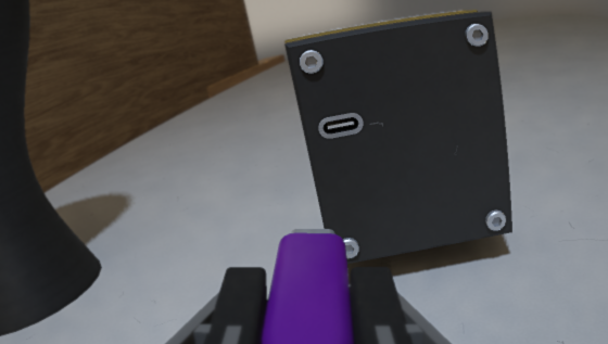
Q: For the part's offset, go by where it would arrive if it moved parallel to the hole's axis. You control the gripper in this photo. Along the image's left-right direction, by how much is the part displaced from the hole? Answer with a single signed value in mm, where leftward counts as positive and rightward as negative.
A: +7.3 mm
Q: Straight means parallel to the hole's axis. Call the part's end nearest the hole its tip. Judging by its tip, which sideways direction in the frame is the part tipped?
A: Right
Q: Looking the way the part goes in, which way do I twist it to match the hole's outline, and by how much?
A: Counterclockwise, 12°
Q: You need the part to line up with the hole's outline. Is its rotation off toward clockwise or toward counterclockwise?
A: It's off toward clockwise.
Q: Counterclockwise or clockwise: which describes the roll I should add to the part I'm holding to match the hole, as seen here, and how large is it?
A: Counterclockwise, 12°.
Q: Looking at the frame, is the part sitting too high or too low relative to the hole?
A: Too low
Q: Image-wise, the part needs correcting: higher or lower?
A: Higher
